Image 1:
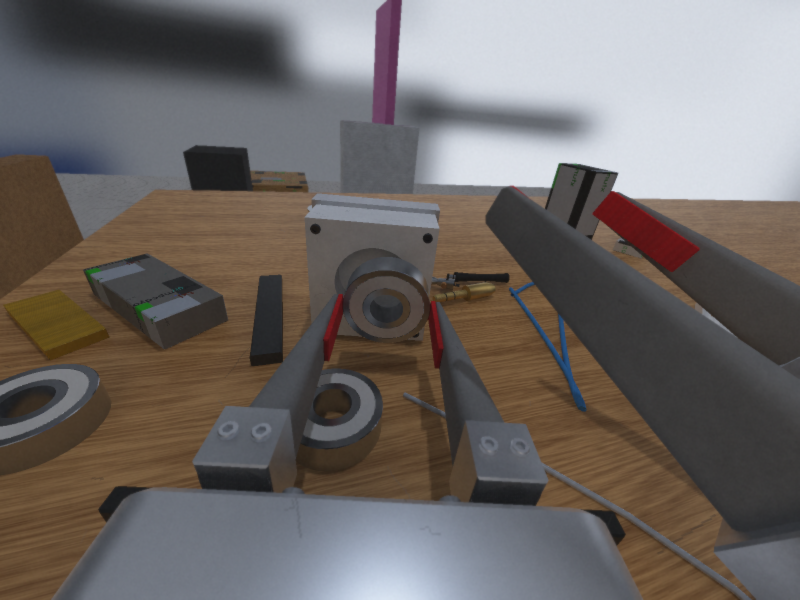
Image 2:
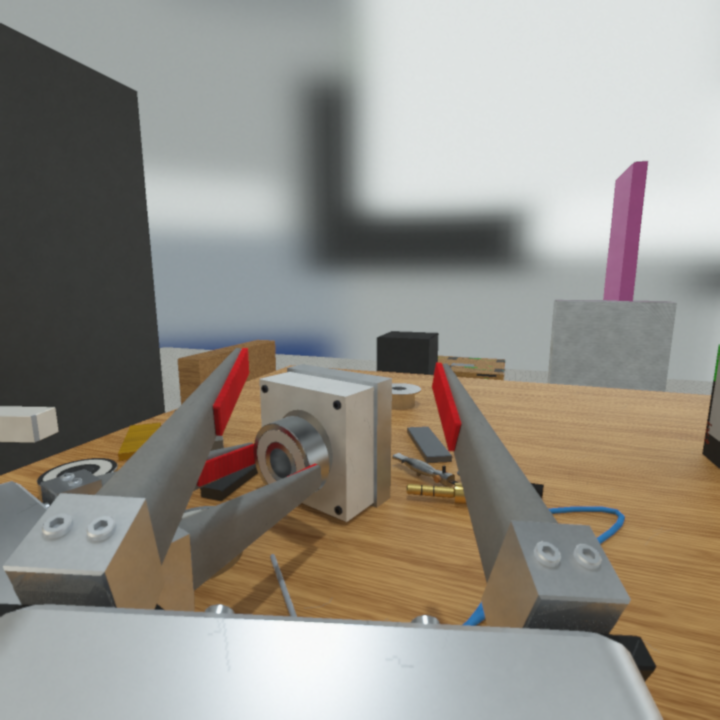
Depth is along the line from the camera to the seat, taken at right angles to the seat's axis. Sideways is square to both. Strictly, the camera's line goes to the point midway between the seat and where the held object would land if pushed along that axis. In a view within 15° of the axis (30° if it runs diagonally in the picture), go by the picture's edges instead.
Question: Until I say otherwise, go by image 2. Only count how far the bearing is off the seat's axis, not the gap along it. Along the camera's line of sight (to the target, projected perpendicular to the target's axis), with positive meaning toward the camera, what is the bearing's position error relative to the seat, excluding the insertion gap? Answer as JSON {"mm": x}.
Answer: {"mm": 7.6}

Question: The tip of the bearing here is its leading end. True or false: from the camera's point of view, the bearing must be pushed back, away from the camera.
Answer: True

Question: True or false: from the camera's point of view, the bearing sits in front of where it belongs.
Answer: True

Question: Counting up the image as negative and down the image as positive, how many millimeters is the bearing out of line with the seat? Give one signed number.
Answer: +3.0 mm

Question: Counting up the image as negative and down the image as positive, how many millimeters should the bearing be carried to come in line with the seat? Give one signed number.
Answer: -3.0 mm
